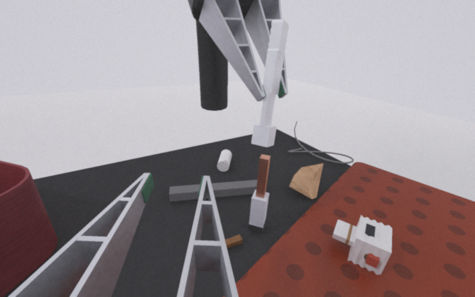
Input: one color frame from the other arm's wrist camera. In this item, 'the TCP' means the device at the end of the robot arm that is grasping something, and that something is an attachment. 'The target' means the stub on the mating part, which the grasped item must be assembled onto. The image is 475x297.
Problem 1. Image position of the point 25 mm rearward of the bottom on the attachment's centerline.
x=266, y=117

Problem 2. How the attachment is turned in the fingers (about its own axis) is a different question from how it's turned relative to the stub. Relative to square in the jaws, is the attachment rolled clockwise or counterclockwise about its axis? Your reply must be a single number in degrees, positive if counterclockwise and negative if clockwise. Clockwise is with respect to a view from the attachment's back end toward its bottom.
31

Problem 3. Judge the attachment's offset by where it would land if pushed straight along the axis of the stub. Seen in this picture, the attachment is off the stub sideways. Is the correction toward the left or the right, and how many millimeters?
Toward the right, 3.7 mm

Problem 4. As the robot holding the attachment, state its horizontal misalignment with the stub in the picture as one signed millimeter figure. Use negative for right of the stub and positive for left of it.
+3.7 mm

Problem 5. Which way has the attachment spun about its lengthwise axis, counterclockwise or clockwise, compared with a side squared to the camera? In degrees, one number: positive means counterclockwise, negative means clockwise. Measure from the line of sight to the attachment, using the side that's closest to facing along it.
-22

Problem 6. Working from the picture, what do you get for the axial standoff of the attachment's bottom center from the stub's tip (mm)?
10.7

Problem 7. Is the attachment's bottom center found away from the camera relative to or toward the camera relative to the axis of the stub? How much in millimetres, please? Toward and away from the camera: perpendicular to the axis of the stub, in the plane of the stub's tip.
4.2 mm away

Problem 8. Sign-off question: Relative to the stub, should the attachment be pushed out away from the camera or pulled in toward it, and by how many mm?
In toward the camera, 4.2 mm

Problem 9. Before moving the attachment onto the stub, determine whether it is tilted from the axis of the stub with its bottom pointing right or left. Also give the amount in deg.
2 deg left

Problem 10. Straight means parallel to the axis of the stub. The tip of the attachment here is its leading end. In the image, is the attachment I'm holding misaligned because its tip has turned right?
No

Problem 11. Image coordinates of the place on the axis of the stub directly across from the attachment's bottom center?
x=266, y=146

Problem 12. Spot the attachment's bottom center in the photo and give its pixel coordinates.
x=262, y=144

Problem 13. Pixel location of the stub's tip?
x=265, y=157

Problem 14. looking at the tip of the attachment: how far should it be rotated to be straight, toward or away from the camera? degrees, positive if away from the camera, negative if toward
+14°
